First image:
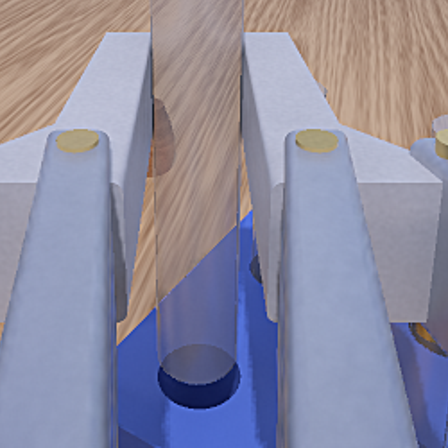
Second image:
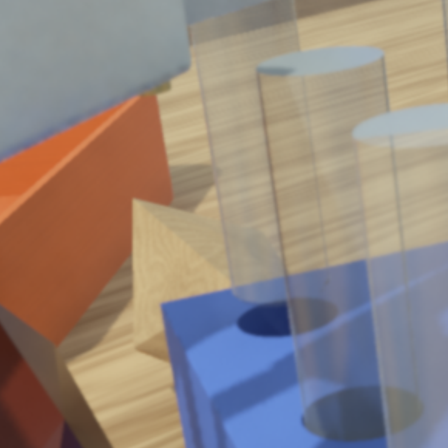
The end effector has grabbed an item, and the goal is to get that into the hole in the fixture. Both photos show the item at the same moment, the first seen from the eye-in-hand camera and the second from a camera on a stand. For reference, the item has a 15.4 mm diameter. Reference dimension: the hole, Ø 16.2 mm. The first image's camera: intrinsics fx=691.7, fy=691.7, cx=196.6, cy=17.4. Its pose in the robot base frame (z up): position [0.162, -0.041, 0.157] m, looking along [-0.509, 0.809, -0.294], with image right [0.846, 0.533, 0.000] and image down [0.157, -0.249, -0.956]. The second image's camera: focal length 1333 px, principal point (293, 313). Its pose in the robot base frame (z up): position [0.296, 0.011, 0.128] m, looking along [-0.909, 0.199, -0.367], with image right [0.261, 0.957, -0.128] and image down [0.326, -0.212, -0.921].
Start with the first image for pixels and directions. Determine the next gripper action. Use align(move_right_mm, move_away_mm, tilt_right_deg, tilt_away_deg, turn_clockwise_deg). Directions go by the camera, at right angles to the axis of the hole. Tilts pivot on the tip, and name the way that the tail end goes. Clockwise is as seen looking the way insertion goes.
align(0.4, 0.0, 0, 0, 0)
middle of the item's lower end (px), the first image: (197, 356)
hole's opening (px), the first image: (199, 374)
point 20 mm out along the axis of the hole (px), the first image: (199, 288)
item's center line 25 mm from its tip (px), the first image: (197, 245)
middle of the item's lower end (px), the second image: (281, 289)
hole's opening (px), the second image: (287, 316)
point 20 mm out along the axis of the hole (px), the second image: (270, 195)
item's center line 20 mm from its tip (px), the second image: (264, 167)
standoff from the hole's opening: 5 mm
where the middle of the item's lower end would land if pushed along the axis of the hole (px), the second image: (285, 316)
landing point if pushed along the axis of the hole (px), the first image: (197, 374)
